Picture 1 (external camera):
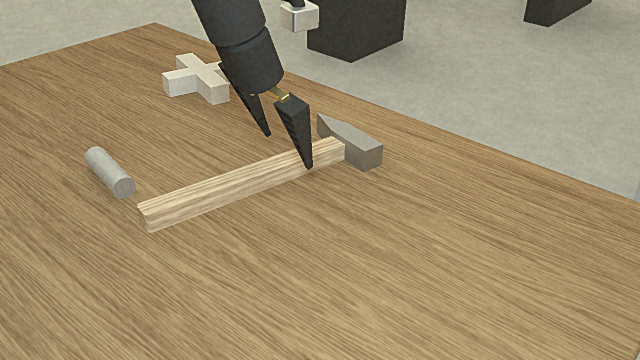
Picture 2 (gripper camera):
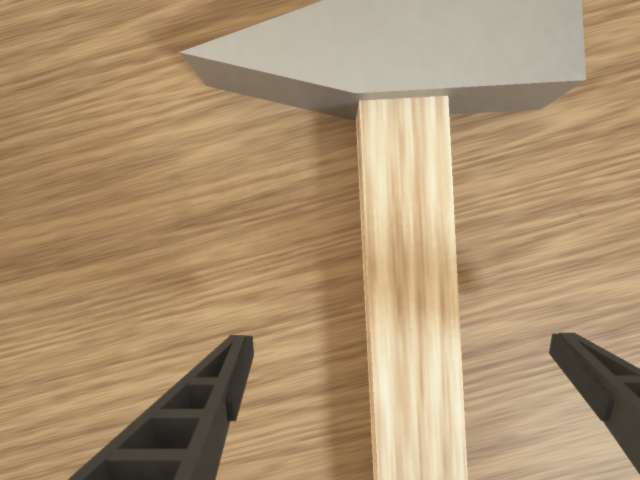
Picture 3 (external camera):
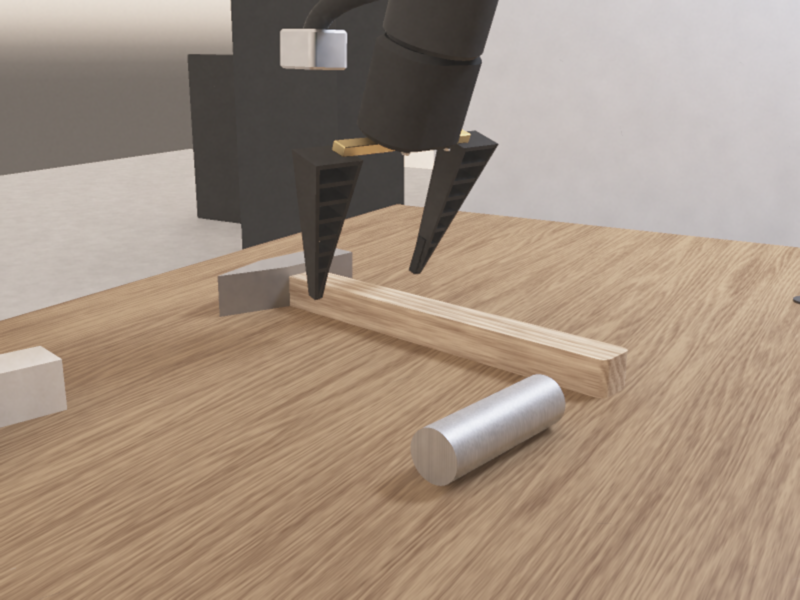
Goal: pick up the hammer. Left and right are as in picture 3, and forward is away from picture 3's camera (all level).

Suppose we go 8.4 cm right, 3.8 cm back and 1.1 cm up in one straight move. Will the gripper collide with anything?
No.
